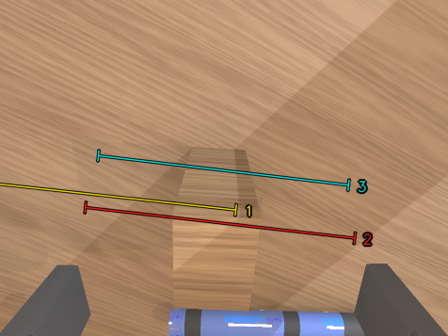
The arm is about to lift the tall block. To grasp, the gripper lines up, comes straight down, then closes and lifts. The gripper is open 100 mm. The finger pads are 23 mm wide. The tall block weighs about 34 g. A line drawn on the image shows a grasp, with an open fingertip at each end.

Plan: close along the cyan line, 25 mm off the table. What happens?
It's held firmly, and lifts cleanly.
